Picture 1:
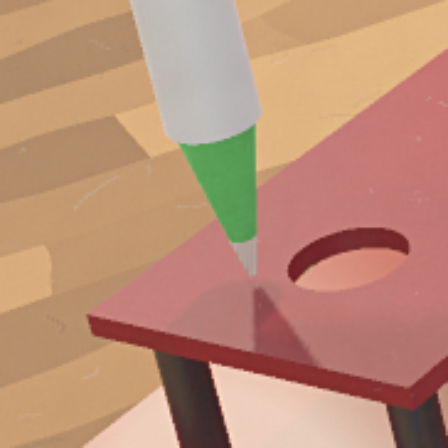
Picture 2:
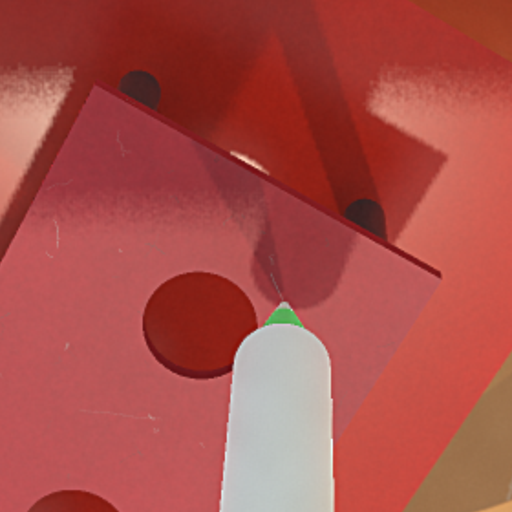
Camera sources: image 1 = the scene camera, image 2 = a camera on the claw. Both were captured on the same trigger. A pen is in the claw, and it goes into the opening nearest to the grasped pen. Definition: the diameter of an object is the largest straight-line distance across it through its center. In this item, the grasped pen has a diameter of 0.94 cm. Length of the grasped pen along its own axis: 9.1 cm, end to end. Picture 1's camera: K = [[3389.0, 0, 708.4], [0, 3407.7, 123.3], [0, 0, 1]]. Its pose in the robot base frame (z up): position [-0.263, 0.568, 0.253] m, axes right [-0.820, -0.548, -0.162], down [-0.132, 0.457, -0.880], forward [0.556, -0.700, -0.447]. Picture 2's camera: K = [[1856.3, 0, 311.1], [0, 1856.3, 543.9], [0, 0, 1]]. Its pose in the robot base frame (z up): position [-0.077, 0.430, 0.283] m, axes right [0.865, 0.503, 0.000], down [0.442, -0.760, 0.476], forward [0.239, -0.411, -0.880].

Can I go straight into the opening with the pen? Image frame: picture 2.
No. Move the pen 8.7 mm left and 3.6 mm away from the camera. Then push it straight in.
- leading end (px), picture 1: (252, 273)
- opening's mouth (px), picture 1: (348, 258)
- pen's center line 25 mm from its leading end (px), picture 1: (193, 44)
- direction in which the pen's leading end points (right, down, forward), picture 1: [0.16, 0.88, 0.45]
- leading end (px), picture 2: (284, 305)
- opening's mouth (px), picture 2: (200, 326)
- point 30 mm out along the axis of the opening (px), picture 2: (182, 447)
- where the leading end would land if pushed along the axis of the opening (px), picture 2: (284, 302)
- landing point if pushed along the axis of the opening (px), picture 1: (255, 282)
